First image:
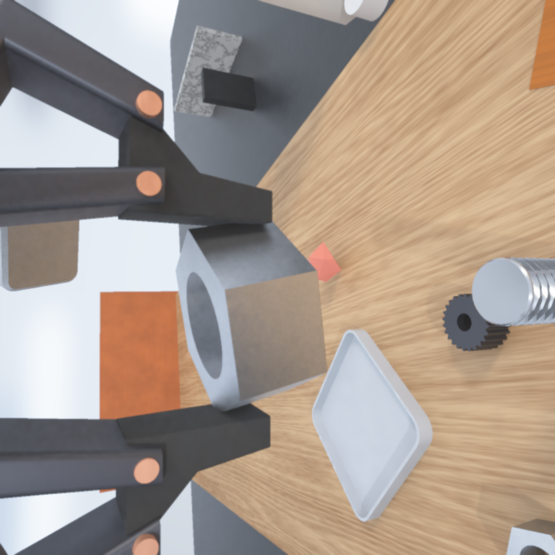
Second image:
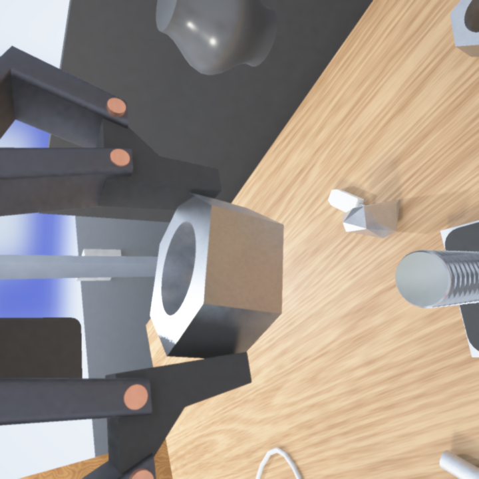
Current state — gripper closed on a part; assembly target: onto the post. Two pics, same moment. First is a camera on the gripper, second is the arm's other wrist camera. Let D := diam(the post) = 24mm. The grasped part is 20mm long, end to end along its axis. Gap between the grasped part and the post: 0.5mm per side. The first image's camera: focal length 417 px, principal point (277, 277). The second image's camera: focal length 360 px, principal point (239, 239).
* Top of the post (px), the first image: (498, 291)
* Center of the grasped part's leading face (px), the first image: (281, 306)
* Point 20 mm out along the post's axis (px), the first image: (454, 292)
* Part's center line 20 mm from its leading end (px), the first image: (204, 325)
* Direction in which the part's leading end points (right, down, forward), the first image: [0.88, -0.18, 0.43]
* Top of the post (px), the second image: (420, 279)
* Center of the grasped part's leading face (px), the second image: (244, 279)
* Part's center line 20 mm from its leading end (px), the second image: (178, 267)
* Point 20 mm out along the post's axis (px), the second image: (390, 280)
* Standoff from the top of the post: 8.25 cm
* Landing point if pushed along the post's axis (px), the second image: (408, 274)
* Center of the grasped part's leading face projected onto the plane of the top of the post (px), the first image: (509, 300)
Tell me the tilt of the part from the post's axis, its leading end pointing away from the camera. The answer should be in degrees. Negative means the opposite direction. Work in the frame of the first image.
1.7
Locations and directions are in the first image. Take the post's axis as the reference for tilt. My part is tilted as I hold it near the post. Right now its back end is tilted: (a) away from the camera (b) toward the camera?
b
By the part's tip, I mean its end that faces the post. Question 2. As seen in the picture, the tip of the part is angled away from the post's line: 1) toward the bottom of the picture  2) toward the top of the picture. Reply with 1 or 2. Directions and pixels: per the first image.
2
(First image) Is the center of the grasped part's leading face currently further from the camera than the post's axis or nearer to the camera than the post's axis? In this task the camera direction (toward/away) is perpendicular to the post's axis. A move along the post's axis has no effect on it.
Nearer
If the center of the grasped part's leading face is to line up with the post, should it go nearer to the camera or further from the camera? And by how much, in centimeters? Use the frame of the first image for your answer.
Further, 0.40 cm
